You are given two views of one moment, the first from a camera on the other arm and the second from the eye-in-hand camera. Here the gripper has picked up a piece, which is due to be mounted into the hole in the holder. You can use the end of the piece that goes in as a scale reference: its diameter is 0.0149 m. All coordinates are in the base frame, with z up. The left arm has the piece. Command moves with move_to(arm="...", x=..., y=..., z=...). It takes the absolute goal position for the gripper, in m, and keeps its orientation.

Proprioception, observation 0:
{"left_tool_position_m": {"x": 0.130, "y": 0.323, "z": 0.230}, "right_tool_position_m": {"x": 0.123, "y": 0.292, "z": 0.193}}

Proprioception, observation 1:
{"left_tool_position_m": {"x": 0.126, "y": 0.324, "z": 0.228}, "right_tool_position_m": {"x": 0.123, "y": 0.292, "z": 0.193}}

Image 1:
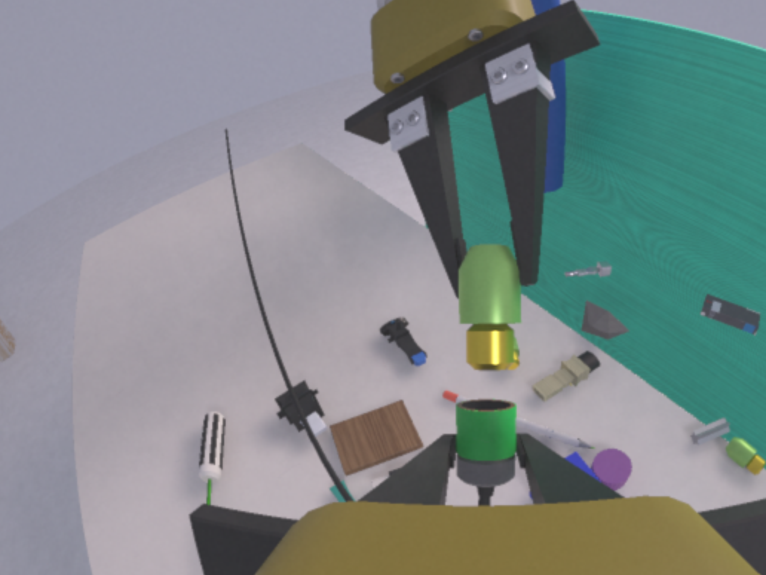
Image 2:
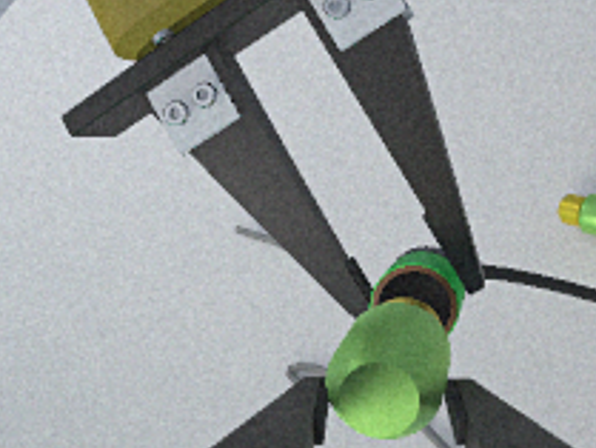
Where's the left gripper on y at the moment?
0.324
